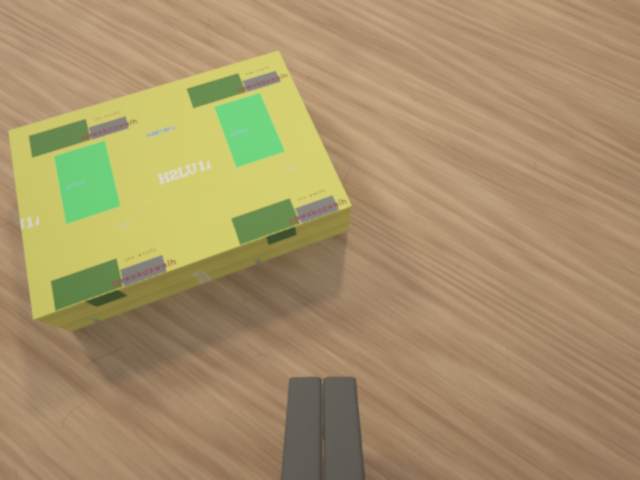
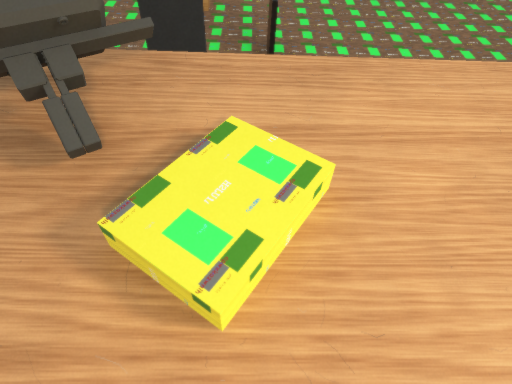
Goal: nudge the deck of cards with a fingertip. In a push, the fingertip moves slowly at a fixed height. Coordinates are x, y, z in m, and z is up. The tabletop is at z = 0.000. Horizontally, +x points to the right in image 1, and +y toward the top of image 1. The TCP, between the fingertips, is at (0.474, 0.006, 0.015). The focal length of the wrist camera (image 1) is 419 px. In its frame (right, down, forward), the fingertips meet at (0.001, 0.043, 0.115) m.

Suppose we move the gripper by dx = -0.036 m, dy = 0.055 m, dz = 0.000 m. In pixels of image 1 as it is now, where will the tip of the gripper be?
(209, 216)

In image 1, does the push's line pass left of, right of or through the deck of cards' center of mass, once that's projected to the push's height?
Through it

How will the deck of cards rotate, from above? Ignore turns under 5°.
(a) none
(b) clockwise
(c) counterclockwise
a
